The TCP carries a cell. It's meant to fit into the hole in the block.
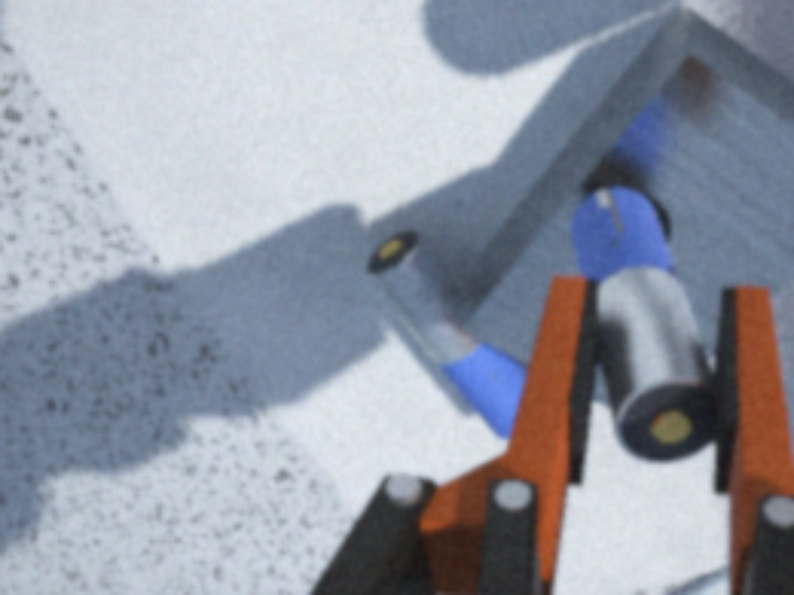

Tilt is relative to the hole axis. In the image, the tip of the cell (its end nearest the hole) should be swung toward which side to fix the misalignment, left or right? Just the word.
right

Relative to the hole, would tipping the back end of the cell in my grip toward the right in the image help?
No

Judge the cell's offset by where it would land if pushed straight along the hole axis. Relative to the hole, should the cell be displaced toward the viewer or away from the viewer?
Away from the viewer

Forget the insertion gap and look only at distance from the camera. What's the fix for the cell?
Move it away from the camera.

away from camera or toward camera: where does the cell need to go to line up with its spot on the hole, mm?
away from camera, 6.3 mm

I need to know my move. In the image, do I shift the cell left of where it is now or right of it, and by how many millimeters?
Right of it, 3.2 mm

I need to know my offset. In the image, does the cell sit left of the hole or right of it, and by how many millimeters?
Left of it, 3.2 mm

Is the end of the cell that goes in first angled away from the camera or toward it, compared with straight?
away

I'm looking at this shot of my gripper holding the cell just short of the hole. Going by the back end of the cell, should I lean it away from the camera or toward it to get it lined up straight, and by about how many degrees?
Away from the camera, 4°

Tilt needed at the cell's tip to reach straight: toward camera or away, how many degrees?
Toward, 4°
